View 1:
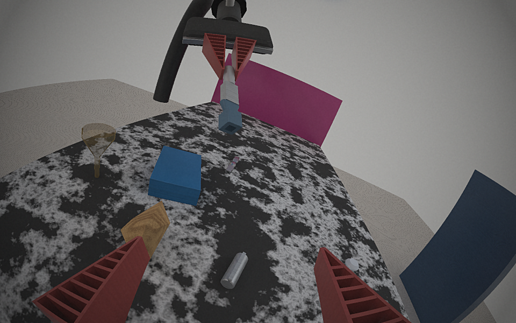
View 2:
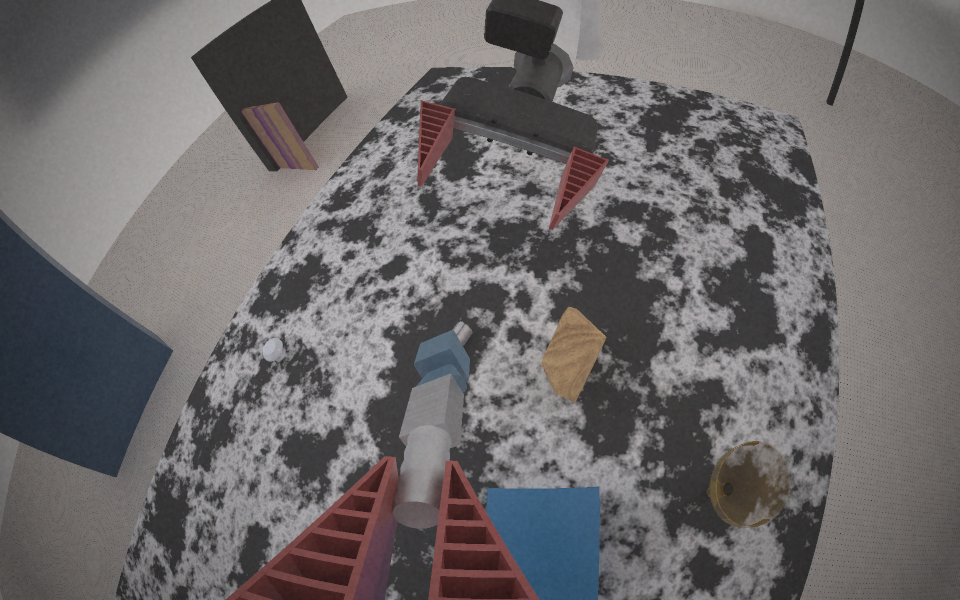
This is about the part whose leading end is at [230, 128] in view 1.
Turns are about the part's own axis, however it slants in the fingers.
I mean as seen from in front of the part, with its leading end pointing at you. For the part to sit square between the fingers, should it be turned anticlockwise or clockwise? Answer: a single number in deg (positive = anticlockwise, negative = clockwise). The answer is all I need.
27
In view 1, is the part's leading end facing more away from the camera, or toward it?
toward
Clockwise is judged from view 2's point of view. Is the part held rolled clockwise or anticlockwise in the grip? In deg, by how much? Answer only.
27° anticlockwise
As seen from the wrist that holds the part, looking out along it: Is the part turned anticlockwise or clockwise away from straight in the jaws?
anticlockwise
